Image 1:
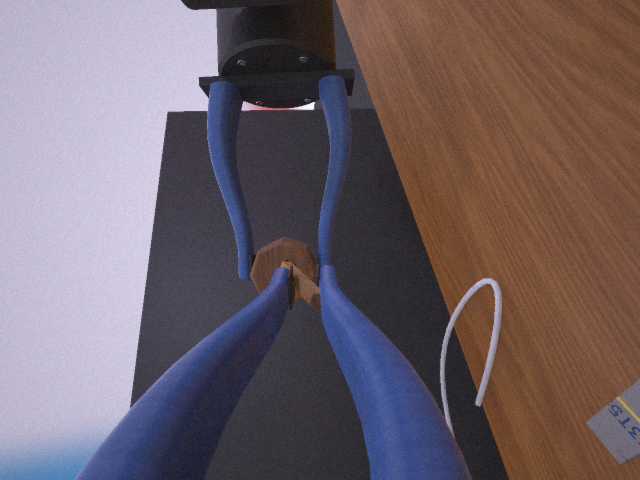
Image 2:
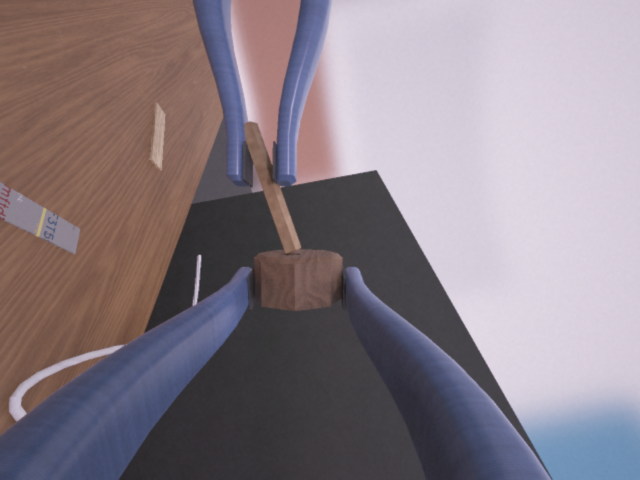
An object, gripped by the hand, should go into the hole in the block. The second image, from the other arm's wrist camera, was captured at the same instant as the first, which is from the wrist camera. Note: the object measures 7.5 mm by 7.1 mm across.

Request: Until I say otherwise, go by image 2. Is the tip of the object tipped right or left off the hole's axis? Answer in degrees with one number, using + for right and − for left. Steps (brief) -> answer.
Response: Tip at (292, 251)
50 mm back along its center line: (253, 139)
If it were straight, that would be at (292, 130)
The difference has a component of 39.6 px left
At about 2.43 px/mm, that's 39.6 / 2.43 = 16.3 mm
Its back end leans asin(16.3 / 50) = 19° that way, so its tip points right
Final answer: 19
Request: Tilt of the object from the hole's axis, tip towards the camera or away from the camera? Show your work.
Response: If it were straight, the object would be seen about 84° from end-on
It's seen about 88° from end-on
Its back end leans 88 - 84 = 4° away from the camera, so its tip points towards the camera
Final answer: towards
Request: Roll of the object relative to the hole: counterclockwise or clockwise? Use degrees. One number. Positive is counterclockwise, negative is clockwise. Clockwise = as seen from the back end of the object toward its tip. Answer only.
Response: 27
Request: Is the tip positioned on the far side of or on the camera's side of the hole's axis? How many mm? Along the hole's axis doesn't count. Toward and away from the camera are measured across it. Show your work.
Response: Image 2: tip at (292, 251), hole at (290, 254)
Image 1: tip at (285, 266), hole at (287, 267)
Let g be the gap along the axis, d the offset away from image 2's camera, and s the offset to the right in image 2
s ≈ 0.9 mm
In image 2 it looks 1.1 mm out along the axis: 0.99 g + 0.12 d = 1.1
In image 1 it looks 0.0 mm out along the axis: 0.25 g + 0.79 d + 0.56 s = 0.0
Solving: g = 1.2 mm, d = -1.0 mm
Final answer: camera's side, 1.0 mm
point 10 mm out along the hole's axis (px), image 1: (285, 272)
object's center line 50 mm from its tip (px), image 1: (313, 295)
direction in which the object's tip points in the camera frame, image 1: [-0.32, -0.15, 0.93]
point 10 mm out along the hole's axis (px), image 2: (290, 230)
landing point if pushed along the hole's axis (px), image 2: (292, 254)
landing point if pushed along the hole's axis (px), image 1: (286, 266)
